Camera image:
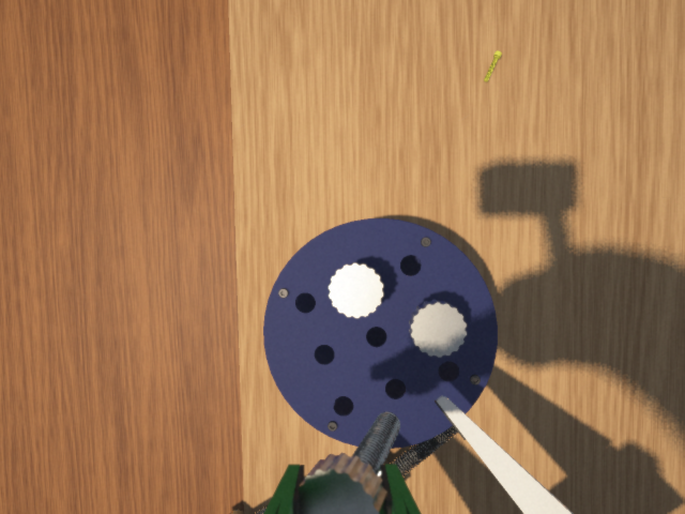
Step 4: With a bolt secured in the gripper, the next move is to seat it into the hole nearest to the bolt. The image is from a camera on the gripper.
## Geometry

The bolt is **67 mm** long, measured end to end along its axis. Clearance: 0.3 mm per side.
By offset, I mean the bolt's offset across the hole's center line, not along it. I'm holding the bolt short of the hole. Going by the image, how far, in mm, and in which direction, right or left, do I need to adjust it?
6.3 mm, right
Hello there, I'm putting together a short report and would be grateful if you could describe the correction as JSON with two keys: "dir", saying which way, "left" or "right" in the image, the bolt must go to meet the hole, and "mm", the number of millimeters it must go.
{"dir": "right", "mm": 6.3}
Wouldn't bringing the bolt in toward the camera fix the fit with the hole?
No
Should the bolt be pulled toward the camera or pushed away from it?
pushed
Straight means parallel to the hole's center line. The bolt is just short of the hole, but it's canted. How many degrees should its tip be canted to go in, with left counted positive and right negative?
+16.7°
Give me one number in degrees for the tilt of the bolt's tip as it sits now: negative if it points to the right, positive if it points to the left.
-16.7°
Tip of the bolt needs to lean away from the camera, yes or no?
No
